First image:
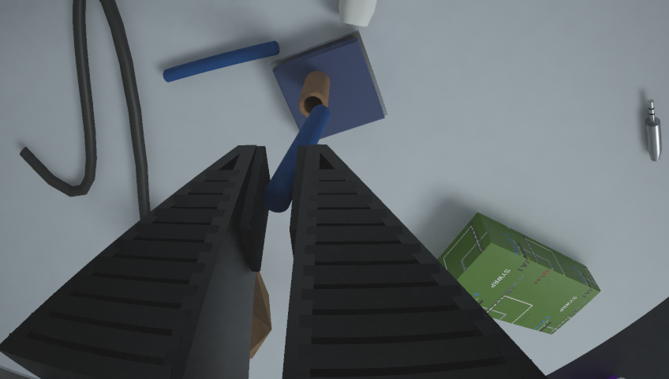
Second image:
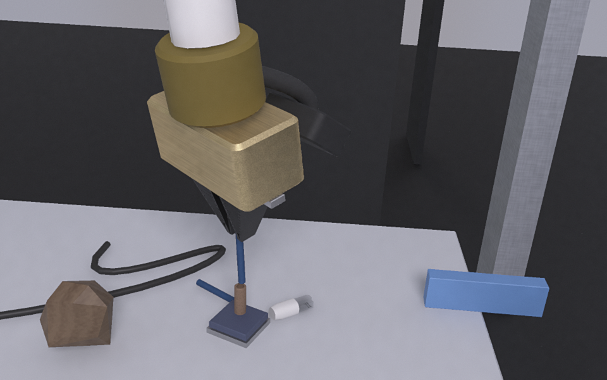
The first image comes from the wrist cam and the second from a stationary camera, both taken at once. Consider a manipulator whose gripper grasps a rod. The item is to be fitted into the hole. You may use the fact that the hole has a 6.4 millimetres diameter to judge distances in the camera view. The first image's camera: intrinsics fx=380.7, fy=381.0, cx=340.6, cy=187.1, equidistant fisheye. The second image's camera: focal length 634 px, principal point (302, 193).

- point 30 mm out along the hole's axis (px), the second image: (240, 254)
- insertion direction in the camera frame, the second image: [-0.05, 0.90, 0.44]
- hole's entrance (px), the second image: (240, 286)
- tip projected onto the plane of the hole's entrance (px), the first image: (322, 107)
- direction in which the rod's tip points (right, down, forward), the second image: [0.02, 0.94, 0.33]
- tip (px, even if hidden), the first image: (321, 112)
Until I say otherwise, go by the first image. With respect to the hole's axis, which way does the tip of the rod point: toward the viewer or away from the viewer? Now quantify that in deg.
0°
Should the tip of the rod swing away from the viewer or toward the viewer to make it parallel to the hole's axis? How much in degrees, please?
0°
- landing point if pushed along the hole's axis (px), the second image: (241, 288)
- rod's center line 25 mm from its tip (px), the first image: (304, 144)
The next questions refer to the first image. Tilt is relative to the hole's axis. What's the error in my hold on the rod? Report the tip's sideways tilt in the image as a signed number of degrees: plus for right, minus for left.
8°
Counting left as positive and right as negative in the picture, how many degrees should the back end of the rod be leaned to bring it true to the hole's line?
-8°
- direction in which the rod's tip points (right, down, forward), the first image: [0.13, -0.51, 0.85]
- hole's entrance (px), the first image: (312, 105)
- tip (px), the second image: (242, 282)
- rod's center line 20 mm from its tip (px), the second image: (240, 260)
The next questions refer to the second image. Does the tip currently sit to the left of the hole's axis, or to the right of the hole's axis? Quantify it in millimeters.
right, 1.4 mm
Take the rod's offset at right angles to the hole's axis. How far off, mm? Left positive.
-1.4 mm
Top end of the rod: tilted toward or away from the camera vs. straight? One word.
away
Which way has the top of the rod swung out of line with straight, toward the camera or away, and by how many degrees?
Away from the camera, 7°
